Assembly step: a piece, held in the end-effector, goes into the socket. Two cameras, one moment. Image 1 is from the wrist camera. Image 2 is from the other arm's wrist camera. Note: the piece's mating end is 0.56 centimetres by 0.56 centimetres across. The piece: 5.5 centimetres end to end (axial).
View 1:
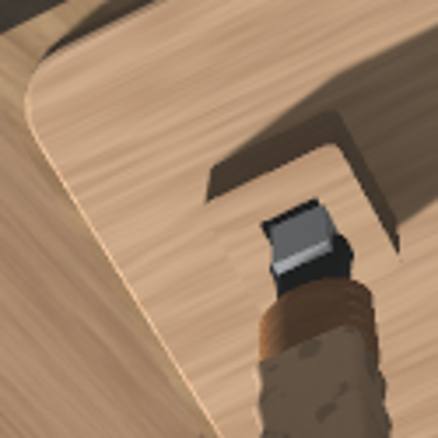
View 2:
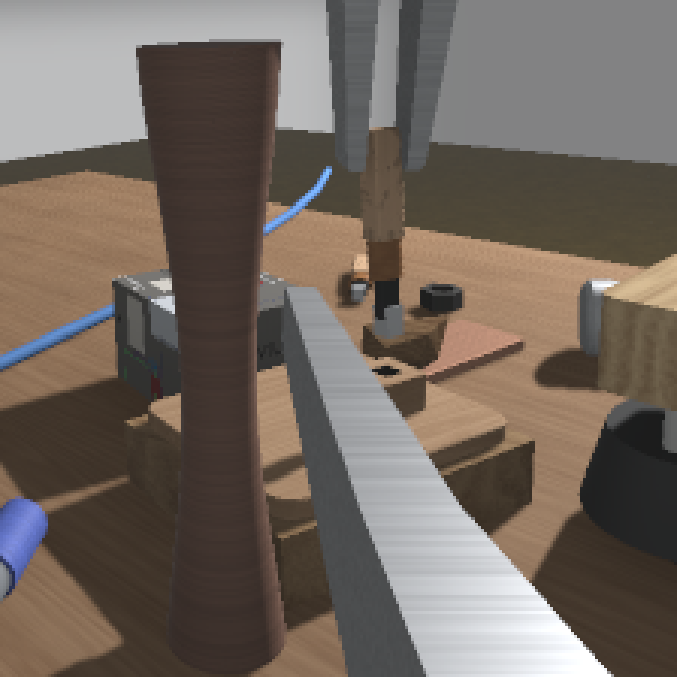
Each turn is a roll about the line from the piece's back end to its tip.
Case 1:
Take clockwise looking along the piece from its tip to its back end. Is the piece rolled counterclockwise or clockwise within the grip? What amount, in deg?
Clockwise, 24.4 degrees

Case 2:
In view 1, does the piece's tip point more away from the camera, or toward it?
Away
